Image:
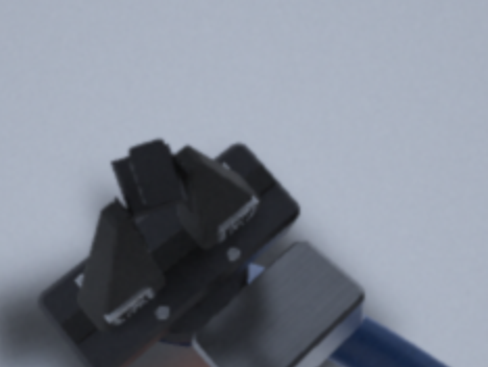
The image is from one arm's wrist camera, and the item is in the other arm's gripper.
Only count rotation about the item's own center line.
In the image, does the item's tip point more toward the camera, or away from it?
toward
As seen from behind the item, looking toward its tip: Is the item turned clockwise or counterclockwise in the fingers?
counterclockwise
